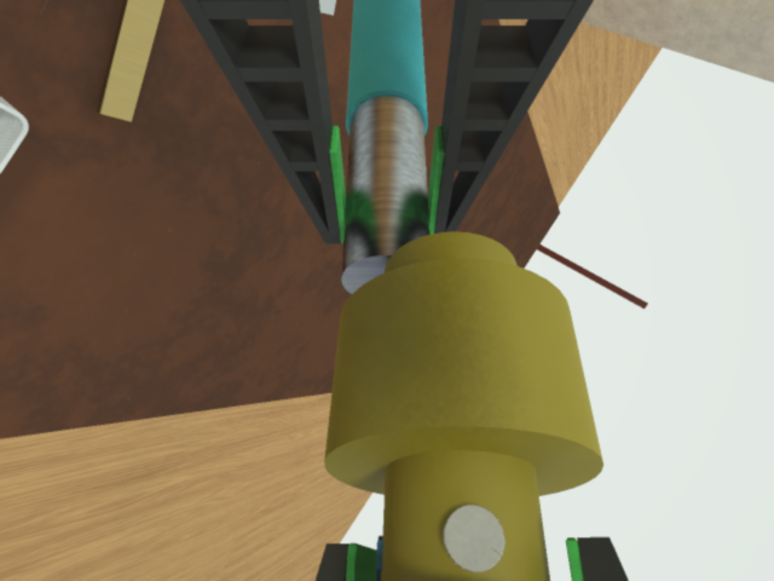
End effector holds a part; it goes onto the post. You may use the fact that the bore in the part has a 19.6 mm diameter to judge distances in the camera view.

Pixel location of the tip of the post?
(387, 281)

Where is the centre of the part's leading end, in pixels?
(449, 274)

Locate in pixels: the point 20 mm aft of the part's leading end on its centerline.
(454, 371)

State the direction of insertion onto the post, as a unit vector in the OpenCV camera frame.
[0.00, -0.86, 0.51]

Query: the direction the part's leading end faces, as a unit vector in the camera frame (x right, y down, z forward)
[0.04, -0.82, 0.58]

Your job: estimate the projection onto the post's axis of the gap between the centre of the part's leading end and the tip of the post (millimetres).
1.9

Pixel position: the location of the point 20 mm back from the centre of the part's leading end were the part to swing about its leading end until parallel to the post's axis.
(457, 375)

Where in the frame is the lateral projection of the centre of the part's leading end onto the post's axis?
(387, 289)

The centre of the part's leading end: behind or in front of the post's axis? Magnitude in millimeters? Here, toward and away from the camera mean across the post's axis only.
4.5 mm in front

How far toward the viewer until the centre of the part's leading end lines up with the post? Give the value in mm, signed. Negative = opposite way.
-4.5

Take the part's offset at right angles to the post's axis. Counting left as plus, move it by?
12.3 mm

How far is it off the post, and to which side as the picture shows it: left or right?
12.3 mm to the right

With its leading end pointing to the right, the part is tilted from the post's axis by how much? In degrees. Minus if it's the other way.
2

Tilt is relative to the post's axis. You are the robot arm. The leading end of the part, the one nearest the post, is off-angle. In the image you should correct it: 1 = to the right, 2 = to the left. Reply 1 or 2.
2

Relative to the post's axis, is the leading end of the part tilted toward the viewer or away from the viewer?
Away

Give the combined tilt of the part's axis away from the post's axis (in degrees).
5
